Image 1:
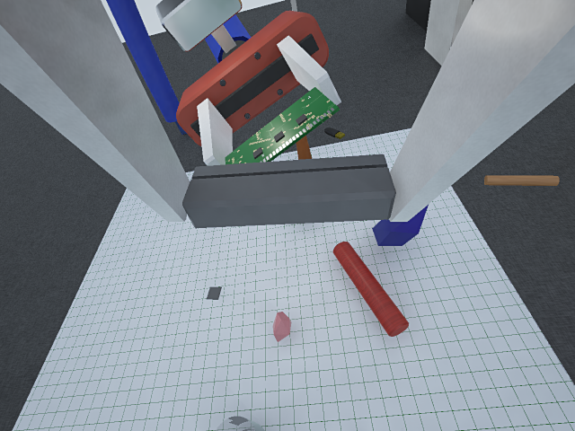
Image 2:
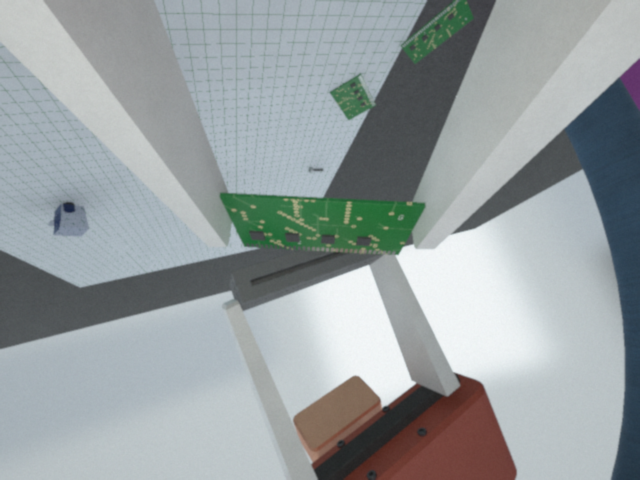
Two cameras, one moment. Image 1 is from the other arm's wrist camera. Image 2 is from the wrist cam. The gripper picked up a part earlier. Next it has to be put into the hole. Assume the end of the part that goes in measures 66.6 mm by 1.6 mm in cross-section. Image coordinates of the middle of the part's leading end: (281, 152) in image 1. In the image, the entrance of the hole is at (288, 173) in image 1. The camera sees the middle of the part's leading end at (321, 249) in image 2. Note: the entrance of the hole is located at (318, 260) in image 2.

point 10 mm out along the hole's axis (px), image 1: (289, 160)
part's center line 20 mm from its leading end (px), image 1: (274, 136)
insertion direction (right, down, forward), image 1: [-0.03, 0.74, -0.67]
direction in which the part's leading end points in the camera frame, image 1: [0.20, 0.59, -0.79]
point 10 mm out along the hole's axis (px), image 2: (324, 252)
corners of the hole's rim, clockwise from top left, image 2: (251, 279), (372, 239), (374, 243), (253, 284)
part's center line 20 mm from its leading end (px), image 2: (321, 227)
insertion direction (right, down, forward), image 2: [-0.30, 0.37, 0.88]
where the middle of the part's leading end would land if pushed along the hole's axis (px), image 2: (310, 261)
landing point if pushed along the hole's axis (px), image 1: (279, 175)
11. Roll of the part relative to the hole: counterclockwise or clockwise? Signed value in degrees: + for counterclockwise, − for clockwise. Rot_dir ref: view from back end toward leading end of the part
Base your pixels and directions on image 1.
-28
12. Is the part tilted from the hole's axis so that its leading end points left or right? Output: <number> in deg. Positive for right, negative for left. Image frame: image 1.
13
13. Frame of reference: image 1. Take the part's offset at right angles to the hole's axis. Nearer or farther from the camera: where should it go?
nearer
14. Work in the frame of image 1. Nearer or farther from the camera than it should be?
farther
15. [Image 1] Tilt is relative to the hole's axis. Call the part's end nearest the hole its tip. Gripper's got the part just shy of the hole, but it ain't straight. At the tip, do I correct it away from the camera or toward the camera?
Away
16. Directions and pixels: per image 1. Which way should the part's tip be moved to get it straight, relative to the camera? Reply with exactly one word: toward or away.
away
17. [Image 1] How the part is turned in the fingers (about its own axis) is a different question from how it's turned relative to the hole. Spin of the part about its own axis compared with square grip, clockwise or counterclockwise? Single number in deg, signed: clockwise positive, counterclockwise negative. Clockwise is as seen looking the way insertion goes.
3
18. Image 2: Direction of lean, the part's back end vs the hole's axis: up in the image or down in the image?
up
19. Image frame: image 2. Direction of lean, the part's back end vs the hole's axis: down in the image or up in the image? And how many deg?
3° up
